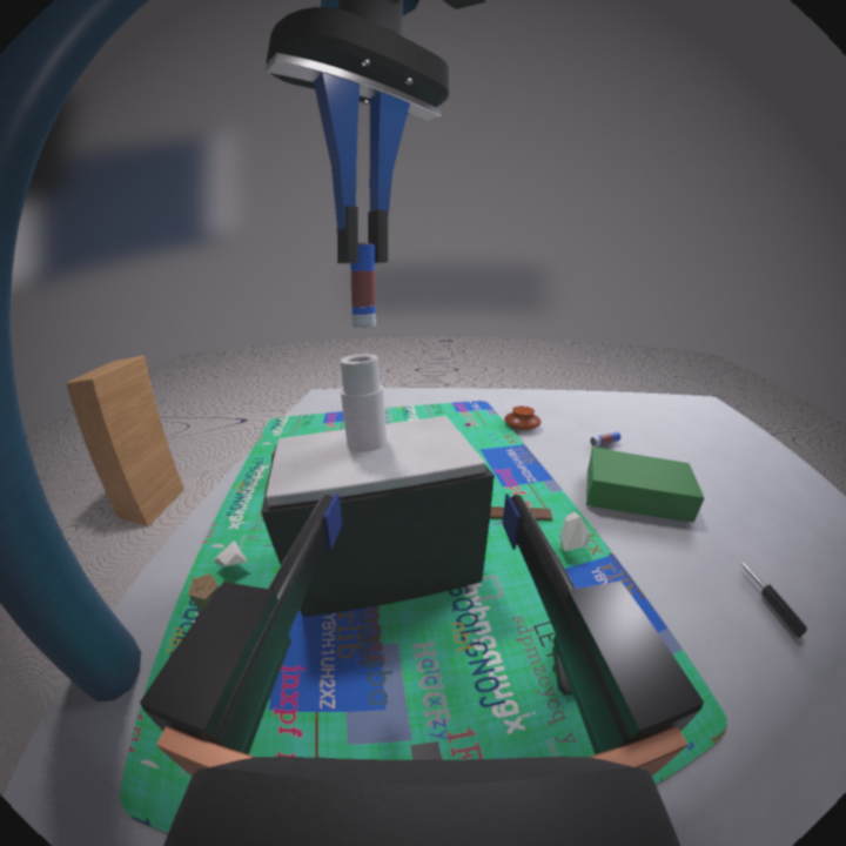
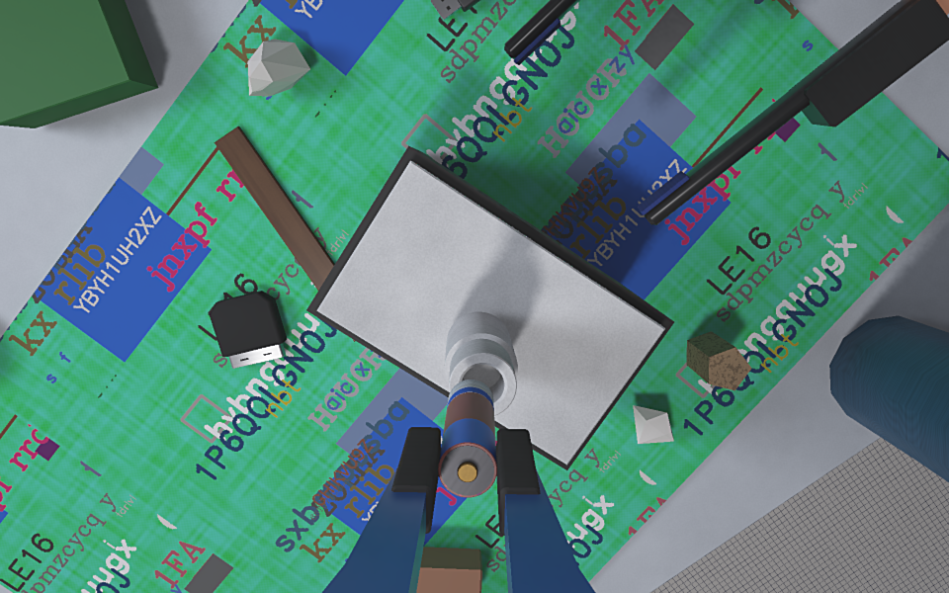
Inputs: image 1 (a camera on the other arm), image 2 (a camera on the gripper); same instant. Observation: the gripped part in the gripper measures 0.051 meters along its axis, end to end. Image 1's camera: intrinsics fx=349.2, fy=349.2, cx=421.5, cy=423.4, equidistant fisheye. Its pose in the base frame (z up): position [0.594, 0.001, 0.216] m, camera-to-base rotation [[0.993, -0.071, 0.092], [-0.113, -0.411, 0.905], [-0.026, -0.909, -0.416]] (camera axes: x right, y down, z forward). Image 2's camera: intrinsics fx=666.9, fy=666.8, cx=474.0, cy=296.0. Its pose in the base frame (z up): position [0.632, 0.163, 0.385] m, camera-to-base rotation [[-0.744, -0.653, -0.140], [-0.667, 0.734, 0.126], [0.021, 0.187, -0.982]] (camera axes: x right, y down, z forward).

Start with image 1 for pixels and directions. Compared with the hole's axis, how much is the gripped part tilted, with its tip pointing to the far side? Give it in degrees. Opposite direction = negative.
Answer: -0.9

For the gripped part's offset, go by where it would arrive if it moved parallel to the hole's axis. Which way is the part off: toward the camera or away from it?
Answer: Away from the camera, 1.3 mm.

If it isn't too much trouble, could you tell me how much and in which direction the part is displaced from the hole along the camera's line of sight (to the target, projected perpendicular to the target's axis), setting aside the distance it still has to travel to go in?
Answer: 1.3 mm away from the camera

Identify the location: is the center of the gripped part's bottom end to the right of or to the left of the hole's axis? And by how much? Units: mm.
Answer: right, 4.6 mm

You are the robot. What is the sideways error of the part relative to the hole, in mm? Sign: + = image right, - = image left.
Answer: +4.6 mm

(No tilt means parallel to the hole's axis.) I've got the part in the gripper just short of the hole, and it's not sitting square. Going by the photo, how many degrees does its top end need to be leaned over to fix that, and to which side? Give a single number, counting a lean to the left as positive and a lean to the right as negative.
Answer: 1.6°
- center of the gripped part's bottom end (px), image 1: [364, 326]
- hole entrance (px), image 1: [359, 358]
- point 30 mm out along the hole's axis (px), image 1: [355, 310]
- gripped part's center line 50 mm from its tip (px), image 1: [362, 244]
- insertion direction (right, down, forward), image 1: [0.03, 0.91, 0.42]
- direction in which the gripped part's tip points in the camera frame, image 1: [0.00, 0.92, 0.40]
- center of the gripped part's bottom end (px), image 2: [470, 400]
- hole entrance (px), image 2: [483, 386]
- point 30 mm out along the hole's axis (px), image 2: [486, 418]
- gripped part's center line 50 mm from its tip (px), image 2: [467, 470]
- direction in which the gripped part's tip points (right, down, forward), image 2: [0.01, -0.18, 0.98]
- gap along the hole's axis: 19.7 mm
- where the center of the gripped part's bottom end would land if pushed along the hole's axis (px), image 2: [470, 381]
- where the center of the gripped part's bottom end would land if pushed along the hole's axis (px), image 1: [366, 357]
